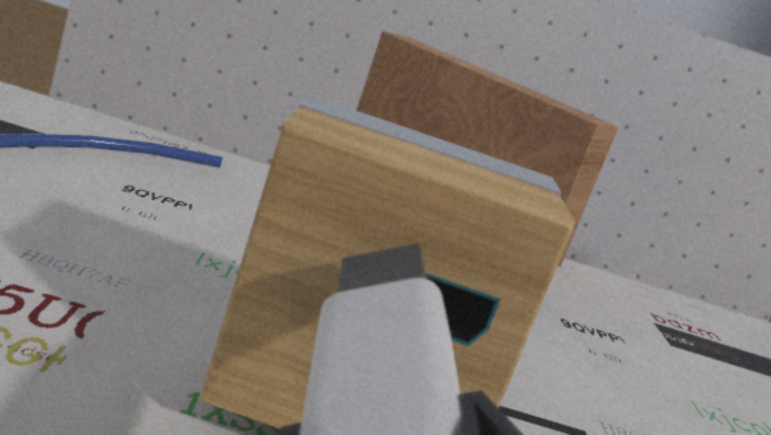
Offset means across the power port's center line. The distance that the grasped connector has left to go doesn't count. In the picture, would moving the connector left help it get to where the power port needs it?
No
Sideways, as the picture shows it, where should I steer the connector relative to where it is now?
Further right
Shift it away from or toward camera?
Away
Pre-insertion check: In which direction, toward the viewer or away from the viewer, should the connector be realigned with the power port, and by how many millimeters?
Away from the viewer, 10 mm
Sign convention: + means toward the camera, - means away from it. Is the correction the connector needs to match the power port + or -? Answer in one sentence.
The correction is -.
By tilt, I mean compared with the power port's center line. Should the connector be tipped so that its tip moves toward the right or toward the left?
Its tip should move toward the right.
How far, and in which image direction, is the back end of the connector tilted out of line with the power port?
5° to the right
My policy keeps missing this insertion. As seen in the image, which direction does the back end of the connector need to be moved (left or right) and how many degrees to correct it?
Left, 5 degrees
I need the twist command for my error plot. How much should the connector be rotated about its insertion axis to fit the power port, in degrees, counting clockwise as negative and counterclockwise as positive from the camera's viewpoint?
-30°
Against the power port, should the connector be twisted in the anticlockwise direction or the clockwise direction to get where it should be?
clockwise
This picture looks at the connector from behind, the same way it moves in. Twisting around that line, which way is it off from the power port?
Counterclockwise.
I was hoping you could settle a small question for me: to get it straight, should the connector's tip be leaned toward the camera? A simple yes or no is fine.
No
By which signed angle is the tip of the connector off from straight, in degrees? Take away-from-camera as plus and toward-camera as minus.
-5°
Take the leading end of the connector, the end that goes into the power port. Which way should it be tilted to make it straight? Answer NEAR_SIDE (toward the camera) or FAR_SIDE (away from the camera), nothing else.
FAR_SIDE
